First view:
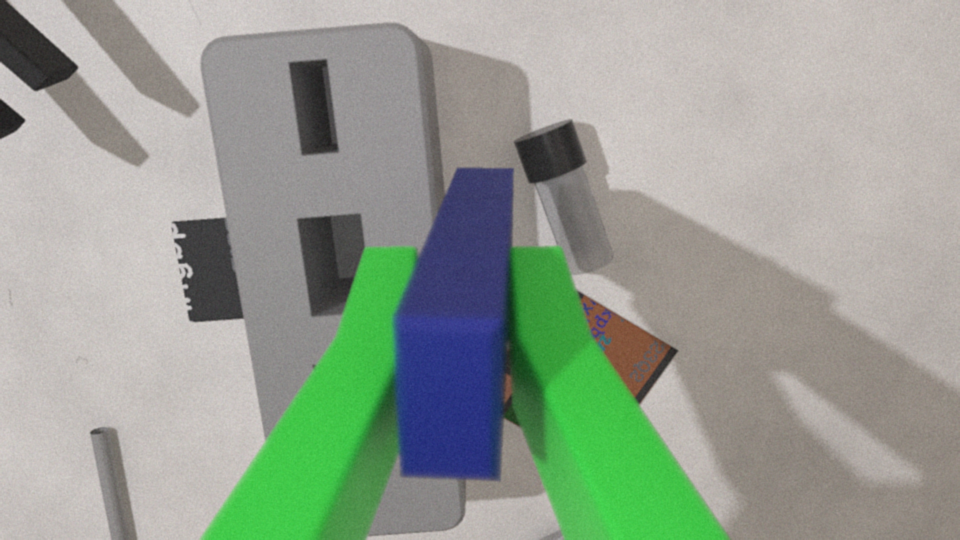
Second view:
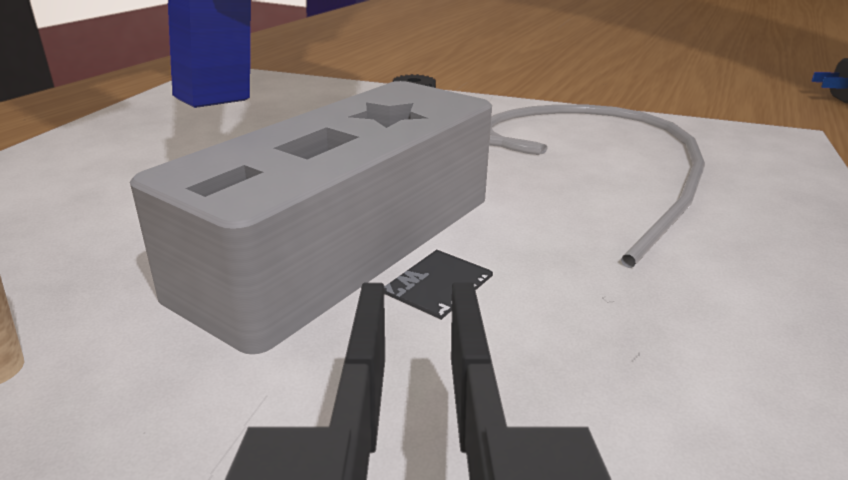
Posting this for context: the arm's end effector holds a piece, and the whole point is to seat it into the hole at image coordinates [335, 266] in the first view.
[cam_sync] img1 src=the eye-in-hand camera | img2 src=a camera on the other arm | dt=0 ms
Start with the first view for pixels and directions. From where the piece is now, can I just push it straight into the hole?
Not yet. Swing the piece's rear end 4° right and 6° up in the image, pivoting on its tip. Turn it 5° counterclockwise, as seen from its rear end. Move the piece 36.7 mm left and 14.5 mm down in the image. Then push it straight in.
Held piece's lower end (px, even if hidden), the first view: (485, 214)
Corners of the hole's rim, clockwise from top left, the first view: (296, 218), (360, 213), (373, 312), (311, 317)
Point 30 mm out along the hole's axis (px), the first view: (307, 302)
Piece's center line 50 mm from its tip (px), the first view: (468, 301)
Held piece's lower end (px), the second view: (212, 100)
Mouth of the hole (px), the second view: (317, 142)
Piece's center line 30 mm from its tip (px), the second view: (210, 8)
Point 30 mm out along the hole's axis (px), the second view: (310, 51)
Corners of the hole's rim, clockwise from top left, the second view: (273, 148), (326, 127), (359, 137), (307, 159)
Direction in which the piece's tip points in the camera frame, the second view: [-0.13, 0.88, 0.46]
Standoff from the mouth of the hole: 9.9 mm
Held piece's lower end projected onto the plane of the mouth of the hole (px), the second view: (216, 127)
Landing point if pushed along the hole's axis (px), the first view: (484, 207)
